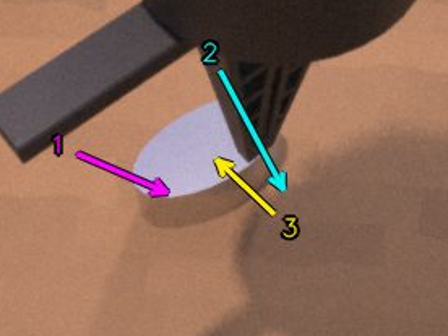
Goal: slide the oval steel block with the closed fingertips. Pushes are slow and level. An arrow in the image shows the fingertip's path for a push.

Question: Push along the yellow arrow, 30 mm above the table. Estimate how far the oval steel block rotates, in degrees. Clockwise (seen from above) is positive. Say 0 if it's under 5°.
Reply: 0
